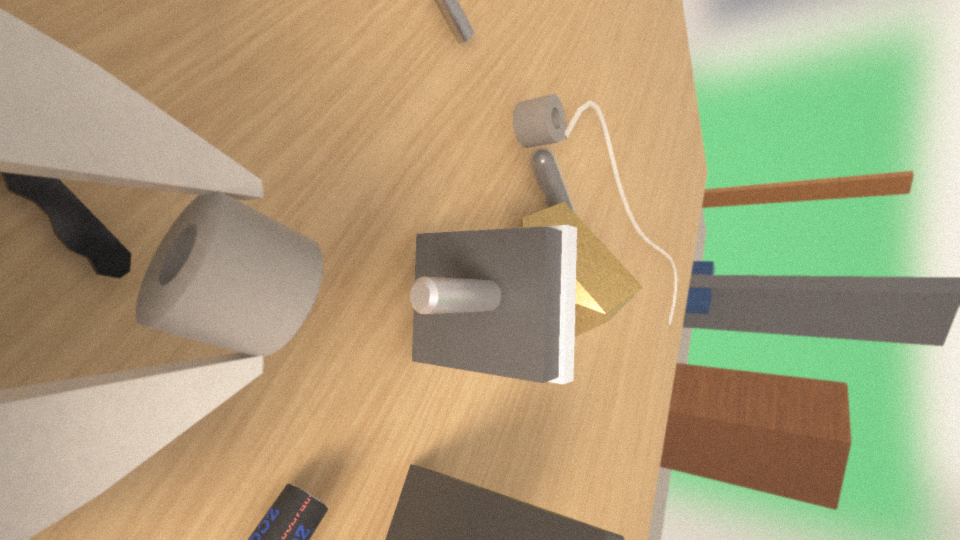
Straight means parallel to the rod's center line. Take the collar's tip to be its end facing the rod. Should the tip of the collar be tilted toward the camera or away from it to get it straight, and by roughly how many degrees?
Away from the camera, 3°

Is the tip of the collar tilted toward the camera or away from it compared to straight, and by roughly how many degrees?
Toward the camera, 3°

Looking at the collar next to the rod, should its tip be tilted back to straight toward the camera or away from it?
Its tip should be tilted back away from the camera.

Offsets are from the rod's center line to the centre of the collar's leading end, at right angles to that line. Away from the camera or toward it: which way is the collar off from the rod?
away

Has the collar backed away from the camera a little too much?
Yes

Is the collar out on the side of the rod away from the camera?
Yes

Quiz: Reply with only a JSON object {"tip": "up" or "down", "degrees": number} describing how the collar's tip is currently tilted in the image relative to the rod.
{"tip": "down", "degrees": 20}

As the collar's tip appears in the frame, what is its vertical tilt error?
Tip tilted down

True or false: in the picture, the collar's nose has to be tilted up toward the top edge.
True
